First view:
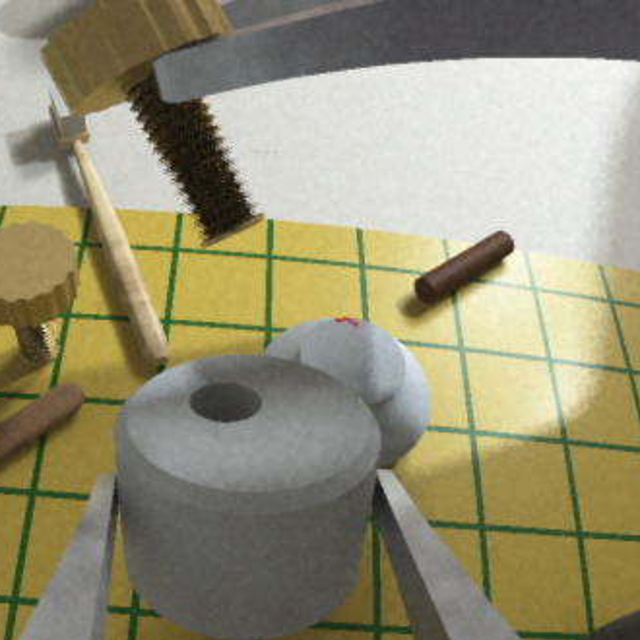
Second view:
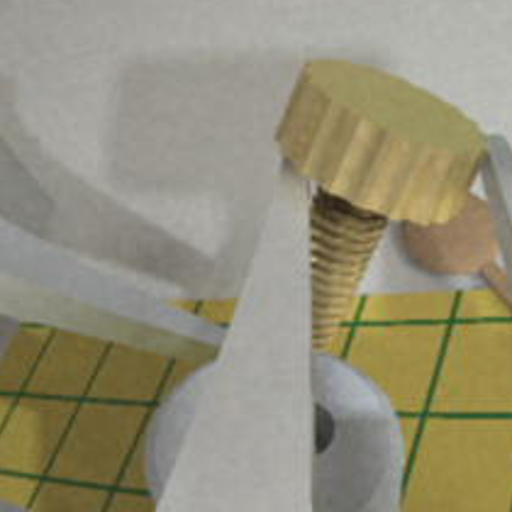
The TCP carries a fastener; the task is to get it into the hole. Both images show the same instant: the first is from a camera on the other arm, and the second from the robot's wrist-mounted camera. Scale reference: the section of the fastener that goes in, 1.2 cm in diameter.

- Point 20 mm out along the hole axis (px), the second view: (293, 365)
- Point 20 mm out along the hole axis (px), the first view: (227, 300)
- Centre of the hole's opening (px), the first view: (225, 401)
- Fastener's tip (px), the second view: (295, 330)
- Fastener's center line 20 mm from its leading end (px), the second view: (344, 221)
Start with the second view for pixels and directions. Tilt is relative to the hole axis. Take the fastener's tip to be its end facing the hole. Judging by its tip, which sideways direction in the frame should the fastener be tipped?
Right
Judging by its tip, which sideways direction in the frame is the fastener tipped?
Left
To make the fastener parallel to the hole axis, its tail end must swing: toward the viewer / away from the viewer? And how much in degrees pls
20° toward
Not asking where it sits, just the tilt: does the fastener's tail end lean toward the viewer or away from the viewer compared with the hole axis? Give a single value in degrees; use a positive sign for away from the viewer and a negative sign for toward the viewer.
20
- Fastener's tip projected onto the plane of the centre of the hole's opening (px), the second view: (304, 434)
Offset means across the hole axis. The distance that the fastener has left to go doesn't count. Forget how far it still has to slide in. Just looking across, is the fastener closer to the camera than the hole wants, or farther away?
closer
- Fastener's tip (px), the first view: (233, 233)
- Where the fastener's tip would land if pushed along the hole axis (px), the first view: (230, 398)
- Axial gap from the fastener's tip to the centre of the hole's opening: 31.4 mm
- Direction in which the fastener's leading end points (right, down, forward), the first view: [0.44, 0.85, 0.30]
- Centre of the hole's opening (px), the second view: (299, 428)
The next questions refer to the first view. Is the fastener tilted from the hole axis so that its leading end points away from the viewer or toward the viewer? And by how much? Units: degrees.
18° toward
